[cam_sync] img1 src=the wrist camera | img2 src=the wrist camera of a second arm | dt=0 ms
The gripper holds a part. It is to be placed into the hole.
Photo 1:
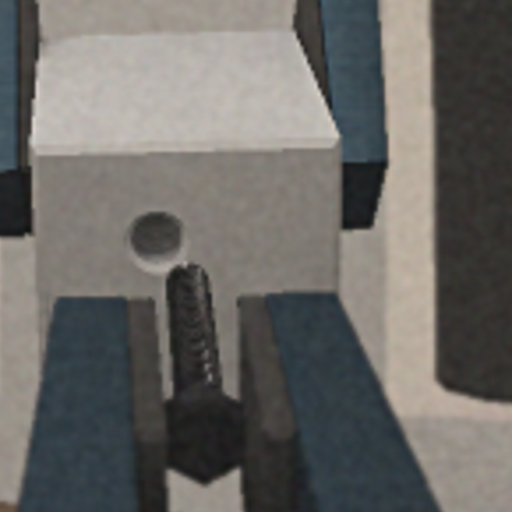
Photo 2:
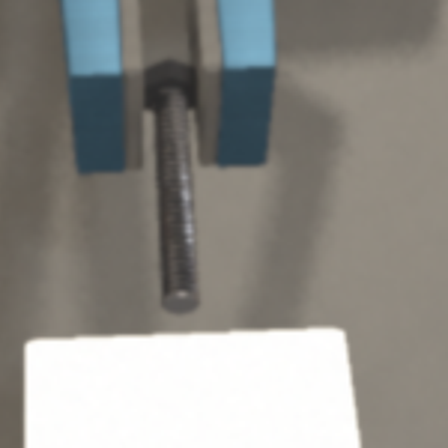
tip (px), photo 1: [187, 282]
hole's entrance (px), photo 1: [156, 242]
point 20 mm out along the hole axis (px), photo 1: [165, 331]
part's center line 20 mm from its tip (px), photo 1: [197, 382]
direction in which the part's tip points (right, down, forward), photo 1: [0.06, -0.20, 0.98]
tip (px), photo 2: [180, 305]
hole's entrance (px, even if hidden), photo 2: [210, 381]
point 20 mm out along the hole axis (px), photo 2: [197, 214]
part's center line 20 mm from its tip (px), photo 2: [172, 148]
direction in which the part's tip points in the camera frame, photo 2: [-0.01, 0.84, -0.55]
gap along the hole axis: 9.0 mm
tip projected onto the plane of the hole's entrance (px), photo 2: [186, 383]
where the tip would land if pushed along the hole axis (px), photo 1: [182, 244]

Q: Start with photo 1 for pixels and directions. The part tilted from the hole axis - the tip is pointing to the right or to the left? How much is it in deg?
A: 1 degree right

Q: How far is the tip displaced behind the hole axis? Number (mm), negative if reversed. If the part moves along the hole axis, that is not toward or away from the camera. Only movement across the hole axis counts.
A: 0.5

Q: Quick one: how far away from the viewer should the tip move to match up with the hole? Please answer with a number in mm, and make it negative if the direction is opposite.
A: -0.5

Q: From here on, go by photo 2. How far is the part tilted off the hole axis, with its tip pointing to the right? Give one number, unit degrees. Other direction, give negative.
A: -1
